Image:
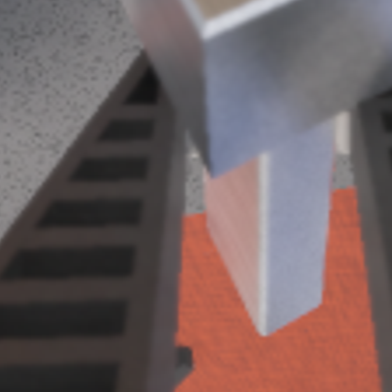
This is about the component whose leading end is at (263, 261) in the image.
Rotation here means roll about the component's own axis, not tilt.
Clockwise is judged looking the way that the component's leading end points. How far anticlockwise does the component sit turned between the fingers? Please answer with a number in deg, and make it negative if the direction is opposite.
27
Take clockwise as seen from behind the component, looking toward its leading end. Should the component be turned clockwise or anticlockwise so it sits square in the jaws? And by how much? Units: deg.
27 degrees clockwise
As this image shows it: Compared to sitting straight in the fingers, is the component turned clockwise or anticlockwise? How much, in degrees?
27 degrees anticlockwise
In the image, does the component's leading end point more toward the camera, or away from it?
away
